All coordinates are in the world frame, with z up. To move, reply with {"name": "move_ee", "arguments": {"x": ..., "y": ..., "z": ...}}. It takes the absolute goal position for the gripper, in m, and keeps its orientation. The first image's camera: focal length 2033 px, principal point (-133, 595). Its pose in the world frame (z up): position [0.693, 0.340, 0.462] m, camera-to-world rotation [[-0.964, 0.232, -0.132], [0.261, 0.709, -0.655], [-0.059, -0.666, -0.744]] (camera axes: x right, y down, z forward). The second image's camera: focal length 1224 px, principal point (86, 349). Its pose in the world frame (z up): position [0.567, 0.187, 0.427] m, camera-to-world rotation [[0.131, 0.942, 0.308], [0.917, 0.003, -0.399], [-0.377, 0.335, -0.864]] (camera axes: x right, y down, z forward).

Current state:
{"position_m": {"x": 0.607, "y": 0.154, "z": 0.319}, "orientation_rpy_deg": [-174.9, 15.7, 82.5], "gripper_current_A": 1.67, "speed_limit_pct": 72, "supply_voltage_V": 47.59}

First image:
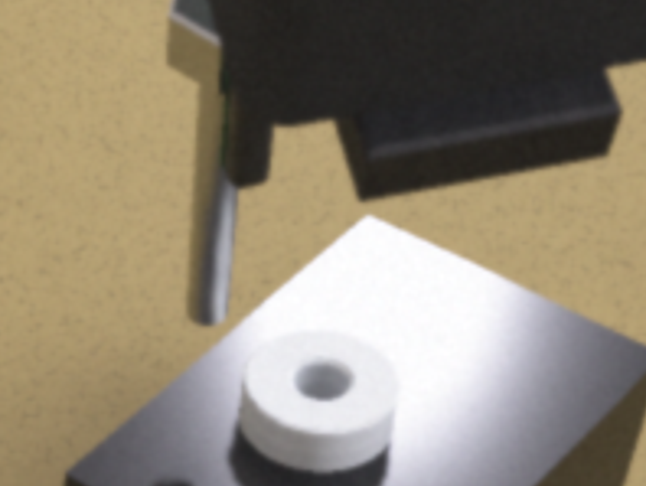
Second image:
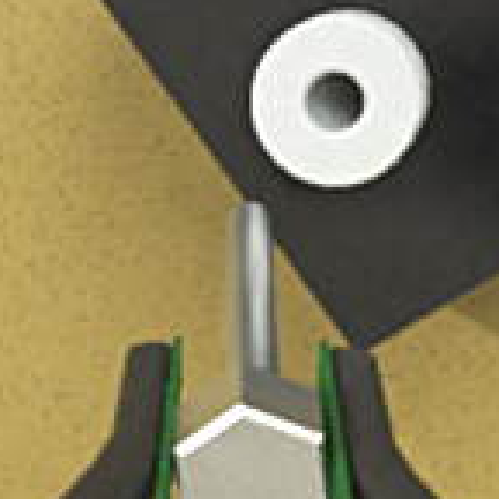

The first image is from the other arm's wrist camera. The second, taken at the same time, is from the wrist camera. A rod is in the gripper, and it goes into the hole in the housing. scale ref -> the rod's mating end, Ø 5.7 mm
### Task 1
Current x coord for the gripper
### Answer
0.607 m

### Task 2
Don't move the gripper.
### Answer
{"name": "move_ee", "arguments": {"x": 0.607, "y": 0.154, "z": 0.319}}

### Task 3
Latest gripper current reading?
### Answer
1.67 A

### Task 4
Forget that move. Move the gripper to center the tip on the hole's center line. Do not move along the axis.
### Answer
{"name": "move_ee", "arguments": {"x": 0.594, "y": 0.164, "z": 0.319}}
